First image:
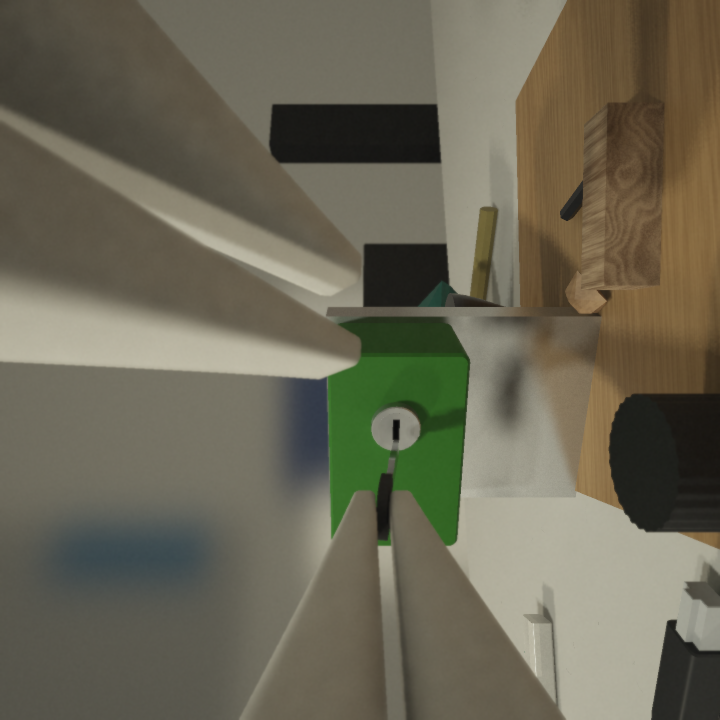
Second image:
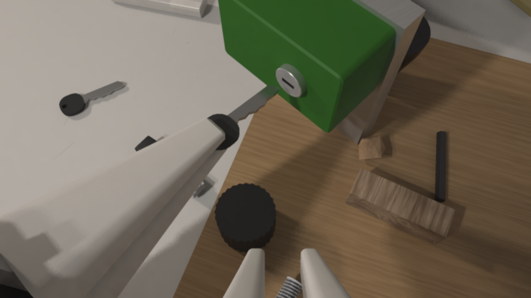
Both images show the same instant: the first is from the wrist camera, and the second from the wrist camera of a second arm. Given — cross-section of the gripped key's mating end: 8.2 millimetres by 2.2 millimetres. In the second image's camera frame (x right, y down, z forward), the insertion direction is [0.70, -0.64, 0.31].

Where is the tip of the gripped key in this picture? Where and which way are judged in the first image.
(396, 442)
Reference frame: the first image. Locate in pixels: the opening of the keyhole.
(396, 429)
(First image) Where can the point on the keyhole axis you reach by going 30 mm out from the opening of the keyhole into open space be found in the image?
(401, 470)
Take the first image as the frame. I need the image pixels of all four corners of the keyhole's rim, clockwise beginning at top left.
(392, 419), (399, 419), (399, 439), (392, 439)
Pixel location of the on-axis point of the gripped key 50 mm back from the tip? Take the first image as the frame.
(381, 522)
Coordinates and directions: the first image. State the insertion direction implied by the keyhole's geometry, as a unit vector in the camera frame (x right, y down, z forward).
[0.00, -0.34, 0.94]
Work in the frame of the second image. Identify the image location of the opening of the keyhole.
(288, 83)
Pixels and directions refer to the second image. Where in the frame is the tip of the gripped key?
(276, 88)
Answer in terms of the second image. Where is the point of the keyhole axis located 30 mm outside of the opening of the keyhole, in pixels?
(248, 117)
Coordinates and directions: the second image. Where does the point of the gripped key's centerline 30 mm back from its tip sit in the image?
(236, 118)
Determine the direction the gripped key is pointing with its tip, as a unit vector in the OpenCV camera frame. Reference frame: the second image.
[0.68, -0.57, 0.45]
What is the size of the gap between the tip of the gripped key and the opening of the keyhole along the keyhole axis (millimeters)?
6.5 mm
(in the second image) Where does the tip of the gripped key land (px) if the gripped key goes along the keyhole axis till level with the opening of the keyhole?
(285, 81)
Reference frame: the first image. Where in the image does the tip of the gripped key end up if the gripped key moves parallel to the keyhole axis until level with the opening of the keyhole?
(395, 434)
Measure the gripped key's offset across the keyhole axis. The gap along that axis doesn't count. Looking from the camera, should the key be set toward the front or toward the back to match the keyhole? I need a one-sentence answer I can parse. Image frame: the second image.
It should be set toward the front.
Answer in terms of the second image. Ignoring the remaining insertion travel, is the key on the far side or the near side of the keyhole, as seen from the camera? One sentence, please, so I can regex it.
It is on the far side.
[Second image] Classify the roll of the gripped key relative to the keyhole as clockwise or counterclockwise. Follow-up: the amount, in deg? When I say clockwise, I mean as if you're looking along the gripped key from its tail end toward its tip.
0°
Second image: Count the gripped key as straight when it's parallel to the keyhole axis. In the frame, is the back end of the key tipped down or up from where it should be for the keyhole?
up
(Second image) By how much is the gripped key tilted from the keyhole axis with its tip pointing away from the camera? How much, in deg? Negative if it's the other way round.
8
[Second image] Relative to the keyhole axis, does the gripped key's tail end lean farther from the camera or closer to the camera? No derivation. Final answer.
Closer
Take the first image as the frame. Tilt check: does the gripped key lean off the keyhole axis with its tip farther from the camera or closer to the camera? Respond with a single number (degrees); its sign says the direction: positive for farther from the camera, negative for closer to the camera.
2
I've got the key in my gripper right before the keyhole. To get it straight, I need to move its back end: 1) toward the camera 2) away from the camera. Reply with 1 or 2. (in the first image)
2
